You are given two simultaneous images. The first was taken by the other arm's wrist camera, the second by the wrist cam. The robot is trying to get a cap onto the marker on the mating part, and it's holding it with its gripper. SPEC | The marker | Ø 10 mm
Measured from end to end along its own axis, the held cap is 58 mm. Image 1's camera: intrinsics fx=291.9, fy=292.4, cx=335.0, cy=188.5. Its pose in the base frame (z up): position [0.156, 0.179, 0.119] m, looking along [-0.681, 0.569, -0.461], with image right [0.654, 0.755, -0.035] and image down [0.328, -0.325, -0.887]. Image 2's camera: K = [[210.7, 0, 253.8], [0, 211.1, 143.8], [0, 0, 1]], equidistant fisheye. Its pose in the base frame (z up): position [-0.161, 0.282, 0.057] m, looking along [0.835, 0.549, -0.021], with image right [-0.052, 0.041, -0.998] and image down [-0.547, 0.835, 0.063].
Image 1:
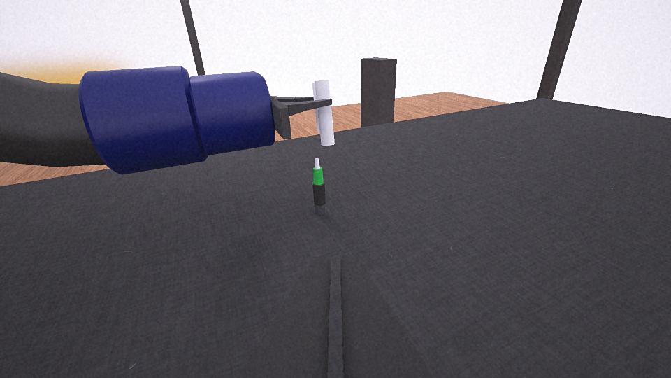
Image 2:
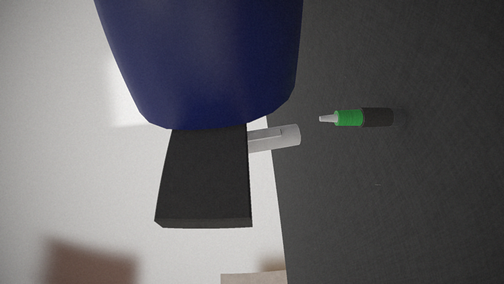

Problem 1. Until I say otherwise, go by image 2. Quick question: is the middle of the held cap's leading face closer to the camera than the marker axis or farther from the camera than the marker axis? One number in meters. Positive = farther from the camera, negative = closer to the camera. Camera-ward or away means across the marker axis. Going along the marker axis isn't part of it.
0.0090
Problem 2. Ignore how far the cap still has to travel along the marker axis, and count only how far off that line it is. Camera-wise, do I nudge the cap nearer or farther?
nearer
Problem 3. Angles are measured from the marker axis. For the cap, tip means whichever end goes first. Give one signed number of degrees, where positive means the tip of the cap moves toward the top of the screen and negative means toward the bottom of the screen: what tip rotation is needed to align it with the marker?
-5
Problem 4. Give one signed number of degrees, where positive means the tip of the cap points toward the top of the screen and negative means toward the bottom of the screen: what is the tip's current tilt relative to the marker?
5
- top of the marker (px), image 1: (316,158)
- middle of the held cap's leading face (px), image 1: (328,144)
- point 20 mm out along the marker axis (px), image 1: (315,138)
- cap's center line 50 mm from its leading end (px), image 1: (322,89)
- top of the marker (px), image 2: (319,118)
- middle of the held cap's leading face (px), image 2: (297,134)
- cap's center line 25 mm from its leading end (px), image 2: (257,140)
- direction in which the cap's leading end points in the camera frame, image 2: [0.98, -0.16, 0.11]
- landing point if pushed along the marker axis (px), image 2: (316,133)
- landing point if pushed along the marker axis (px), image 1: (328,156)
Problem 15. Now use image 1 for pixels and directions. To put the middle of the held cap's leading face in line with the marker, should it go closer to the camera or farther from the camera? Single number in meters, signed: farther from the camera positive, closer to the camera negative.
-0.0043
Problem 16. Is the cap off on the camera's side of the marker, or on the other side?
the other side
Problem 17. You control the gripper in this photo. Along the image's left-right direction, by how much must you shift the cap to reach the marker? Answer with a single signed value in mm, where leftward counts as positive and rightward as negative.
+11.6 mm
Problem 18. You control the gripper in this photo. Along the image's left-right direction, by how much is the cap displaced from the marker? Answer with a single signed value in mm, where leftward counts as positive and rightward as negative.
-11.6 mm
